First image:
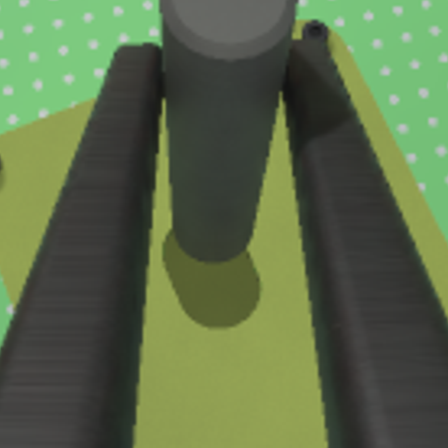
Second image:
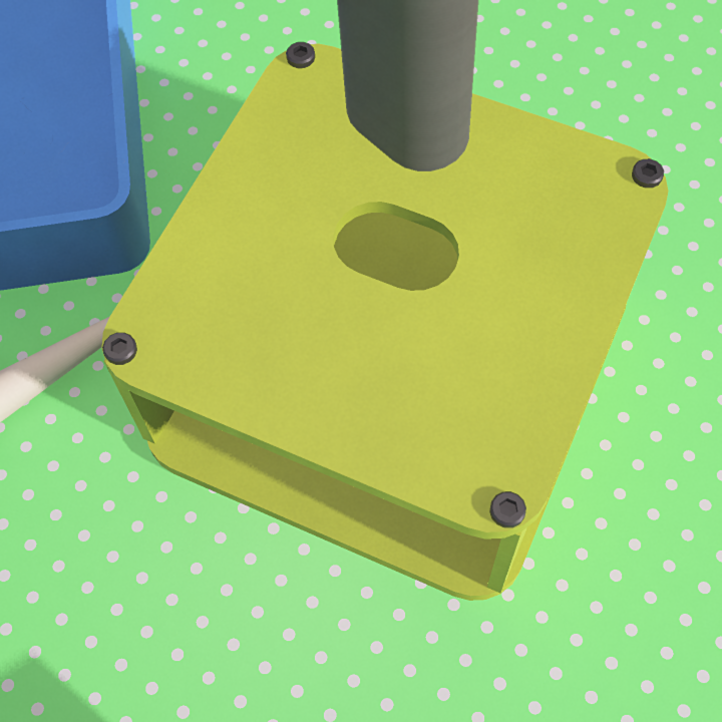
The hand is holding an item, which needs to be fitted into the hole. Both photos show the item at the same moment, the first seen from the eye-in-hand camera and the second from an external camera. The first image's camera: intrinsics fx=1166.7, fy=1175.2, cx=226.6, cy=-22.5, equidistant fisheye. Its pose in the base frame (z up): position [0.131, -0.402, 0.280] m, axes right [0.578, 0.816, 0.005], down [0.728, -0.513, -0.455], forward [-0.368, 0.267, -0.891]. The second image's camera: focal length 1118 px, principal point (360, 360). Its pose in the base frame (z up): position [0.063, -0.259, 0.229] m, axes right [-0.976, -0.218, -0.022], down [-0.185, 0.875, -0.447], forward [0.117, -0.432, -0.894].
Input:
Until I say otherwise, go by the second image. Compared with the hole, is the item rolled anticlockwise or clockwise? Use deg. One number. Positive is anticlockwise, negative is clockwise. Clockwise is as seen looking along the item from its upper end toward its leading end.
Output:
-22.1

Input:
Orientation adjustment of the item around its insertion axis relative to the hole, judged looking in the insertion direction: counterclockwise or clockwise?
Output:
counterclockwise

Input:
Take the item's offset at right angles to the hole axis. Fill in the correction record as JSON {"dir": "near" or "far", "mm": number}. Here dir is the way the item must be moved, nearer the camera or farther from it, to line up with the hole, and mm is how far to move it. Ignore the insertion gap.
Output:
{"dir": "far", "mm": 2.5}

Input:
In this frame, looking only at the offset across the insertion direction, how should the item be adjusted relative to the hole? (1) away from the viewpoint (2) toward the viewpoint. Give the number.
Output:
1

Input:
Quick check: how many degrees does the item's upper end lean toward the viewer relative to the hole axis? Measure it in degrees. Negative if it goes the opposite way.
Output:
+0.7
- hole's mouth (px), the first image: (211, 270)
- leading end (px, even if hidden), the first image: (212, 203)
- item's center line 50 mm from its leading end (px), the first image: (219, 100)
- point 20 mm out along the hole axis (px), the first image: (210, 247)
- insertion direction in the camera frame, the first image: [-0.01, 0.45, 0.89]
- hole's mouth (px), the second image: (395, 245)
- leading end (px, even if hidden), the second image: (407, 125)
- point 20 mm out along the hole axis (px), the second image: (396, 184)
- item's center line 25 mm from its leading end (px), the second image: (406, 14)
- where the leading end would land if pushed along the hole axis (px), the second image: (404, 256)
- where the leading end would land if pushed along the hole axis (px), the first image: (213, 256)
